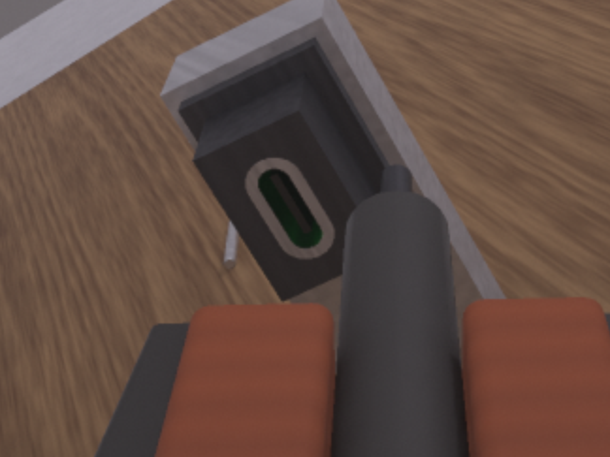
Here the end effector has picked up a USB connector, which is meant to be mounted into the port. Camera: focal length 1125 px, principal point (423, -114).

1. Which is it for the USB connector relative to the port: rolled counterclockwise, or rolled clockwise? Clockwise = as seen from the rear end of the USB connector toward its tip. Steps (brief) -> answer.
Across its tip, its midline runs from (381, 209) to (412, 208)
Matched to the port, that would run from (383, 215) to (410, 202)
So it's rolled about 27° clockwise
Answer: Clockwise
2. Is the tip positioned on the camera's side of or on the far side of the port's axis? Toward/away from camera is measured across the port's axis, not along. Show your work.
Tip at (396, 209), port at (290, 208)
Gap along the axis ≈ 10.6 mm
Pushed straight in, it lands at (396, 143)
Its miss has a component of 71.7 px towards the camera
Scale that way ≈ 9.91 px/mm
Offset = 71.7 / 9.91 = 7.2 mm
Answer: Camera's side
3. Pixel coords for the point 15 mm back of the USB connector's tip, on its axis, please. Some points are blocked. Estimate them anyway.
(398, 331)
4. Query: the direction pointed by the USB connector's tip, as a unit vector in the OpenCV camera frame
[-0.03, -0.27, 0.96]
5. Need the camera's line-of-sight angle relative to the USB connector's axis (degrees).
32
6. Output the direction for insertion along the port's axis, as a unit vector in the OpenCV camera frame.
[-0.03, -0.27, 0.96]
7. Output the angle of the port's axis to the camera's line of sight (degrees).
32
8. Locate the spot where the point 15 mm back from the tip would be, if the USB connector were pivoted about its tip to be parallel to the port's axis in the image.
(398, 331)
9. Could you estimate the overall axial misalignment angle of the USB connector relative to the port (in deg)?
0
